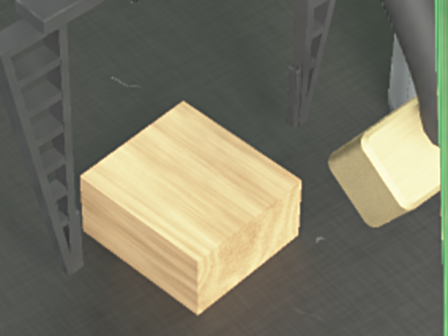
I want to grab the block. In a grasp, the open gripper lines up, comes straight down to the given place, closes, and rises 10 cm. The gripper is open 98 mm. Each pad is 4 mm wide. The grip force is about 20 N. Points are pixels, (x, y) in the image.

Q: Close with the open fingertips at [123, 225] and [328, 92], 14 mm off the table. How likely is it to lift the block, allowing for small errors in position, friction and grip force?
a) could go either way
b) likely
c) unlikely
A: c
